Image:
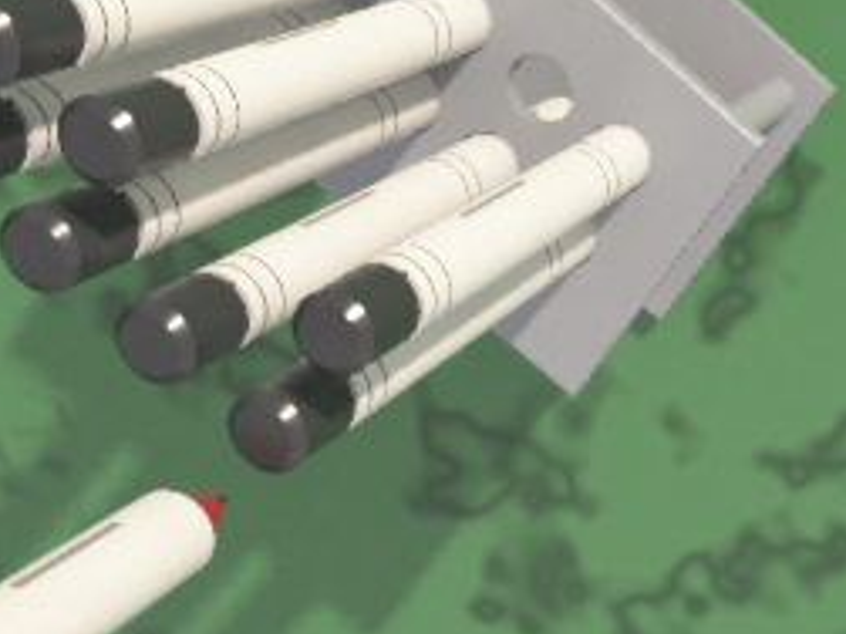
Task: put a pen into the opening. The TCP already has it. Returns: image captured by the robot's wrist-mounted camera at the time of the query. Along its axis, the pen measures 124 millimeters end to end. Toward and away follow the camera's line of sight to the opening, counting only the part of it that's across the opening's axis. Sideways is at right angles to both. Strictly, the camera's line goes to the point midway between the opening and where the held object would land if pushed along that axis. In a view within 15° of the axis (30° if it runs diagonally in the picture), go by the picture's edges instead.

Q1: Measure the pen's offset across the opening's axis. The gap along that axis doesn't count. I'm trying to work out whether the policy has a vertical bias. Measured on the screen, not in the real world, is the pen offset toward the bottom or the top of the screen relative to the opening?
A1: Bottom

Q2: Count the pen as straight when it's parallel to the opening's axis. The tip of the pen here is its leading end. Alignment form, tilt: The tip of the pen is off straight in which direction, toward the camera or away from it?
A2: The tip is off straight by 7° away from the camera.

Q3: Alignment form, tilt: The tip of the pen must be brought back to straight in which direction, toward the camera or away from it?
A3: The tip must be brought back 7° toward the camera.

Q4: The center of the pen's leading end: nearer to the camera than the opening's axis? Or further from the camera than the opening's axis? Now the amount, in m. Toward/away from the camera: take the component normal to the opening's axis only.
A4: 0.0158 m further

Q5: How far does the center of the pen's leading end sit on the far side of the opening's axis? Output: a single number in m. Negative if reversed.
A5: 0.0158

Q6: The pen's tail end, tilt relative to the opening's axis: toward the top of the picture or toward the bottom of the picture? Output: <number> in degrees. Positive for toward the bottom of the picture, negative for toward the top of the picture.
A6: -1

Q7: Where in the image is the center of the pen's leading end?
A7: [223, 498]

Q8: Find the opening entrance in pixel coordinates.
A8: [539, 88]

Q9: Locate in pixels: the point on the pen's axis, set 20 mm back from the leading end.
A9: [130, 560]

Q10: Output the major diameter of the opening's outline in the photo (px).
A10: 75

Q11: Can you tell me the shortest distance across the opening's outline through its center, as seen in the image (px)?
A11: 64

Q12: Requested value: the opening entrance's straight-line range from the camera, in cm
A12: 27.0 cm

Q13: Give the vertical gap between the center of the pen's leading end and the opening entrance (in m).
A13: 0.0815

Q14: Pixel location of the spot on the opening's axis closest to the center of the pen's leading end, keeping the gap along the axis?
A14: [226, 235]

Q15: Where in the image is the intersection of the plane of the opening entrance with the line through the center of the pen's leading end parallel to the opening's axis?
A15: [522, 288]

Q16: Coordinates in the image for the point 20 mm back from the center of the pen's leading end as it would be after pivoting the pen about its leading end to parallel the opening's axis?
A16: [112, 576]
